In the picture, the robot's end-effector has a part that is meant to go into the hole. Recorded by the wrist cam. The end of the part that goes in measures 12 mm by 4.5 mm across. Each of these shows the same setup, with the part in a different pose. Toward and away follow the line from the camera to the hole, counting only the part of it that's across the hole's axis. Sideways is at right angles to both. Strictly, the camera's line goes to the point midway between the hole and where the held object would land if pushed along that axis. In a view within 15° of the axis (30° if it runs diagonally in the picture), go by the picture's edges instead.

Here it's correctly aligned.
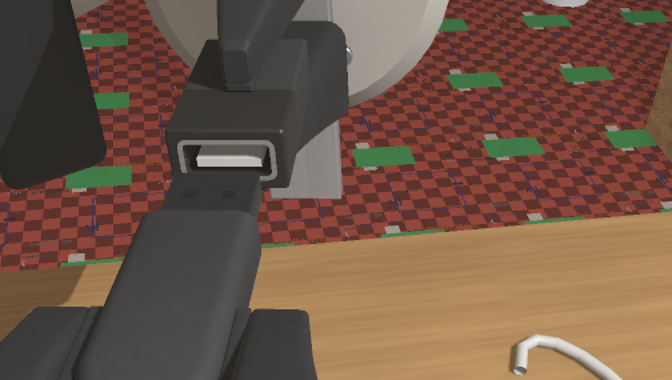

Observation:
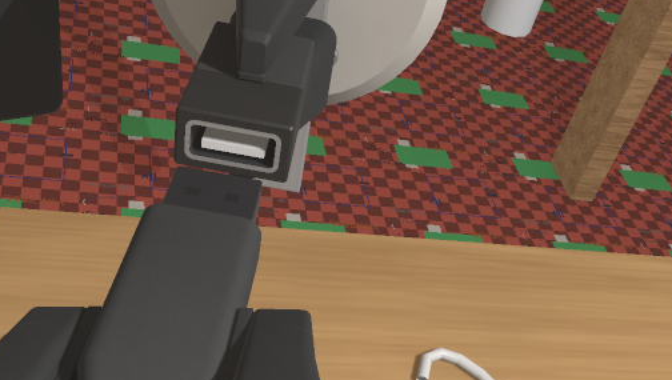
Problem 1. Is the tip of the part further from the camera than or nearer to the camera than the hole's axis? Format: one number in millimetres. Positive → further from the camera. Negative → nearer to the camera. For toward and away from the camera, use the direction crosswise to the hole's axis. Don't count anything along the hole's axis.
+0.1

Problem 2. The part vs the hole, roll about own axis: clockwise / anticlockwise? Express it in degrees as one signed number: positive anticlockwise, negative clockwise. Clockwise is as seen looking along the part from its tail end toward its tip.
0

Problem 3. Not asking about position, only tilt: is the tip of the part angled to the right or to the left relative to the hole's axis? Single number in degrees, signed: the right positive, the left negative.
0

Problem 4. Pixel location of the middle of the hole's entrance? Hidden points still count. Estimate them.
(232, 146)

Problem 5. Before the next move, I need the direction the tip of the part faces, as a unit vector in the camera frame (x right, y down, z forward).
[0.04, -0.63, 0.77]

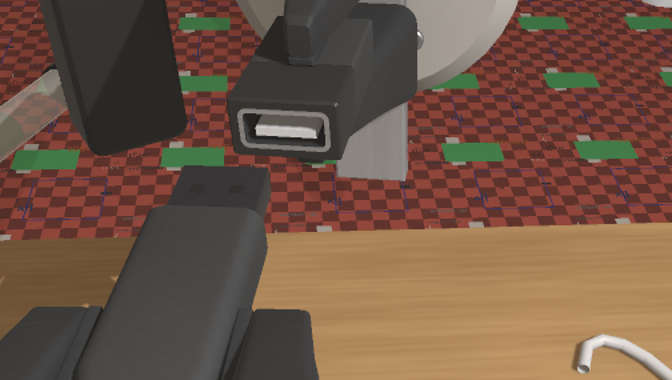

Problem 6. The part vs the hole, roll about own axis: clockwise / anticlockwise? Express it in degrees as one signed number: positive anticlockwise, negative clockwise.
0

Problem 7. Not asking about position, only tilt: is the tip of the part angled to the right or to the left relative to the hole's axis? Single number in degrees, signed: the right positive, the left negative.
-5

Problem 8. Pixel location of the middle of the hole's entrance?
(284, 130)

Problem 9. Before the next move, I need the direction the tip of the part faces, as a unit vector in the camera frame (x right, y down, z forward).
[0.08, -0.66, 0.75]

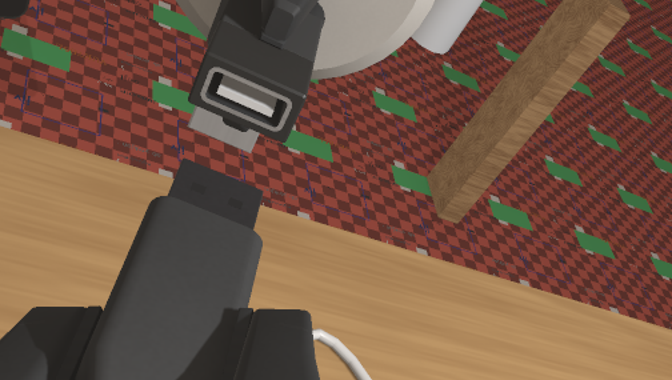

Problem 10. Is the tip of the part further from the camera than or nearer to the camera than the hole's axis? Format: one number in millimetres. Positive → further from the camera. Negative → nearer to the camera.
-0.1

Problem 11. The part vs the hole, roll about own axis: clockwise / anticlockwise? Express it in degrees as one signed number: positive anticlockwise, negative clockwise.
0

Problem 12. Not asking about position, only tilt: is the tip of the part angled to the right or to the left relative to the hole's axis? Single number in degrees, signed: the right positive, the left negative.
0

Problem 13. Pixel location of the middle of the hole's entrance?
(246, 99)

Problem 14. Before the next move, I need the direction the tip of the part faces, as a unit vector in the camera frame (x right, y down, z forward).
[0.04, -0.63, 0.77]

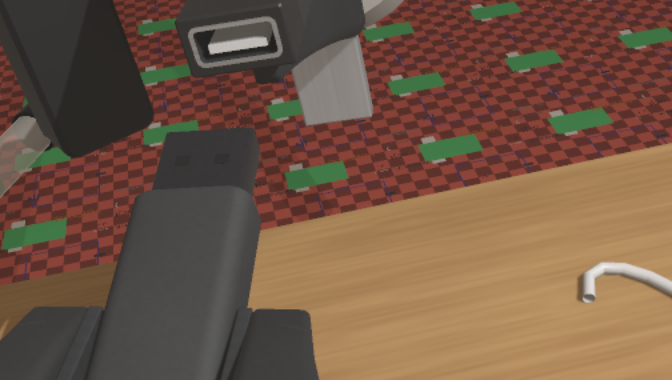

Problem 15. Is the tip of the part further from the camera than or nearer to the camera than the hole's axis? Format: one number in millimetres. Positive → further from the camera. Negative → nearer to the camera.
+0.7

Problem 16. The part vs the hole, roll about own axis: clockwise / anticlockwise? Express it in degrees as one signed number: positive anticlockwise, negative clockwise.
-3

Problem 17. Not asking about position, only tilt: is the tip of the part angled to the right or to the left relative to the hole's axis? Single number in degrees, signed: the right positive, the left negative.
-6

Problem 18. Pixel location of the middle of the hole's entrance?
(235, 42)

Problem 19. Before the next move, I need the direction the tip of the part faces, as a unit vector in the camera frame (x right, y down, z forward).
[0.05, -0.82, 0.57]

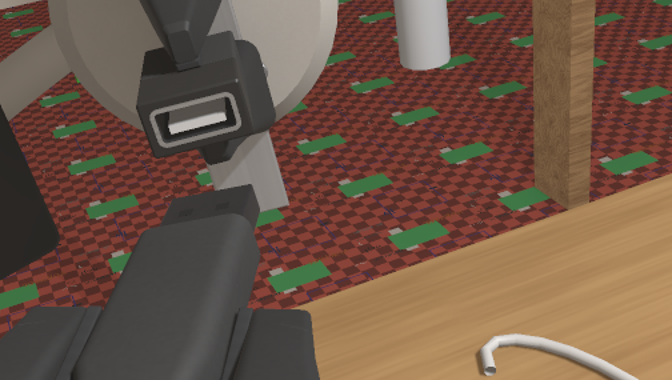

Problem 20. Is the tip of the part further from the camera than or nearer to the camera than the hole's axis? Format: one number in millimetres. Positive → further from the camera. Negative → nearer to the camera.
+2.9

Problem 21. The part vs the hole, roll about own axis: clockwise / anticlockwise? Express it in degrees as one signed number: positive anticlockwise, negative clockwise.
+1

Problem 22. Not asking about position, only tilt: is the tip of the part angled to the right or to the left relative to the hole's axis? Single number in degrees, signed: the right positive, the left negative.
+11

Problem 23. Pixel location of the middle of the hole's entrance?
(196, 120)

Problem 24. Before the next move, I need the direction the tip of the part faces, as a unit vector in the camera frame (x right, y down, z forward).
[0.02, -0.55, 0.84]

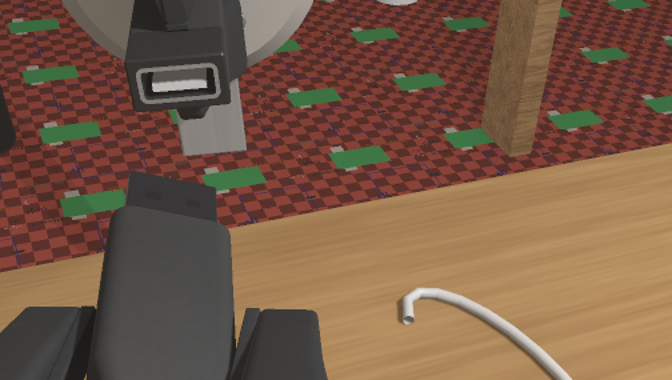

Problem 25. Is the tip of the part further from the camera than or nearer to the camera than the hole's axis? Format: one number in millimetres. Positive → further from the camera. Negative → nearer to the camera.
-2.4

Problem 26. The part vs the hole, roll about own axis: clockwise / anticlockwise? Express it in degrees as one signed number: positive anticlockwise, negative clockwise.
-20

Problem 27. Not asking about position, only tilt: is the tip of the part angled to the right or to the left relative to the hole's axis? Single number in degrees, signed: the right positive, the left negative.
0

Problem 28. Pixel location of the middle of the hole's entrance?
(178, 83)

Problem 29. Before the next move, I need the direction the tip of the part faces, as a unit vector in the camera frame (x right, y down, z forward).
[-0.16, -0.60, 0.78]

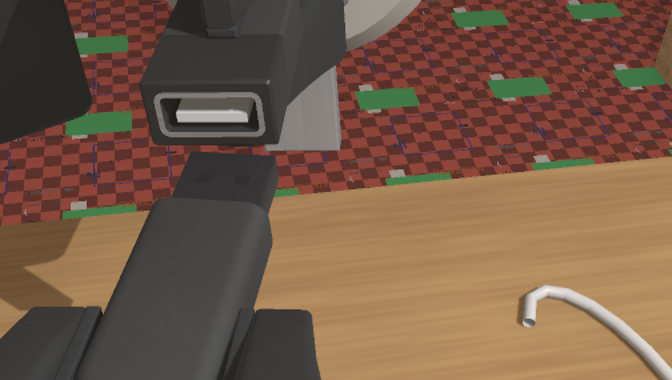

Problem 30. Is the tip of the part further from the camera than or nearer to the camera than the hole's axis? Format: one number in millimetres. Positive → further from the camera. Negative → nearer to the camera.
+6.1

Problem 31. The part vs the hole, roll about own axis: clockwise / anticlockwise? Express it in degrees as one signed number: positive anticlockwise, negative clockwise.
-1

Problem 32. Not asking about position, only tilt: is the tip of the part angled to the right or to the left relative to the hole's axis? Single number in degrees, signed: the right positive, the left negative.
+3

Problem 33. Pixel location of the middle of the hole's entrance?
(210, 115)

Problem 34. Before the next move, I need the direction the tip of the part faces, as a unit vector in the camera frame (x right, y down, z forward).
[0.12, -0.72, 0.69]
